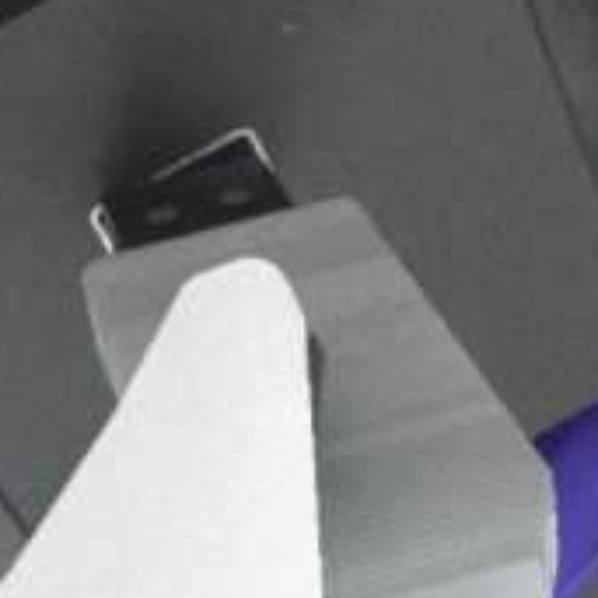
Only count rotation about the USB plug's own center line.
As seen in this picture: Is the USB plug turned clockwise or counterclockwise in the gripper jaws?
clockwise
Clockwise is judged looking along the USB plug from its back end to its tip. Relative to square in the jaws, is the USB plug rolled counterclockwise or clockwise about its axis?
clockwise
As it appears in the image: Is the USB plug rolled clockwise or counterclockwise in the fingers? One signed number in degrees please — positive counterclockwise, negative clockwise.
-14.7
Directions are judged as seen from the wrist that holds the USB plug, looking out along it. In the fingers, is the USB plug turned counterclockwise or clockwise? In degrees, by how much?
clockwise, 14.7 degrees
